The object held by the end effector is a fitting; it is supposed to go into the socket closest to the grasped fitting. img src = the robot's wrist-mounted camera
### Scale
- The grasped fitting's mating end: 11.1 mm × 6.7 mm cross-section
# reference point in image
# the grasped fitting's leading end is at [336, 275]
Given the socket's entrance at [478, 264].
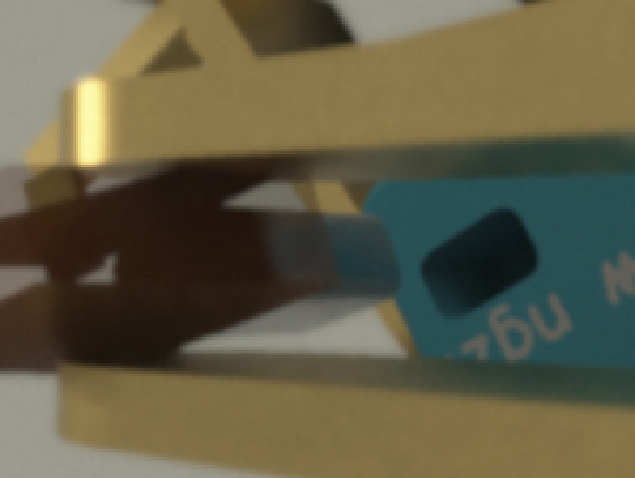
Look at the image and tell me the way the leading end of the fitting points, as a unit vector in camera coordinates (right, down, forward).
[0.64, -0.01, 0.77]
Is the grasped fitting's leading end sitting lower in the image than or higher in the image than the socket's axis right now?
lower
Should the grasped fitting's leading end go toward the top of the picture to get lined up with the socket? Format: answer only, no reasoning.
yes
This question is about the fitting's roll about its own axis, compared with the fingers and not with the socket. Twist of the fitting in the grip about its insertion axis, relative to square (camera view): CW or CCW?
CCW
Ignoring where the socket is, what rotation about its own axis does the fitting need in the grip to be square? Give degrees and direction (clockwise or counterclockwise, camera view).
20.0° clockwise
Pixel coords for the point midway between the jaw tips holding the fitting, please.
[111, 265]
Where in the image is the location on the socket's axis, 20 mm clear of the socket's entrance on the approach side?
[363, 262]
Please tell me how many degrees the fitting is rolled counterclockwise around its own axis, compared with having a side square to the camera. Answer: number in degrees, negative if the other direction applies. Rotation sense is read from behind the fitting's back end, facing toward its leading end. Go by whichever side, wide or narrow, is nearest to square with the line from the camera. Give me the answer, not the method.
+19.5
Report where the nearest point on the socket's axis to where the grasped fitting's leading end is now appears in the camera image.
[310, 261]
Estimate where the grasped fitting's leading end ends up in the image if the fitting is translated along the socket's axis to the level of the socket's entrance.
[502, 275]
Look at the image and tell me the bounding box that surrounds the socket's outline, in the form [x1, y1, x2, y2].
[421, 207, 537, 319]
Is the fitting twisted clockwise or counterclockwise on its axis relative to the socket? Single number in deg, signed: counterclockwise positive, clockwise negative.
-10.3
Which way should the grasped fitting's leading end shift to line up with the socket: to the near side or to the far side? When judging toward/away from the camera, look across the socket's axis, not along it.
far side
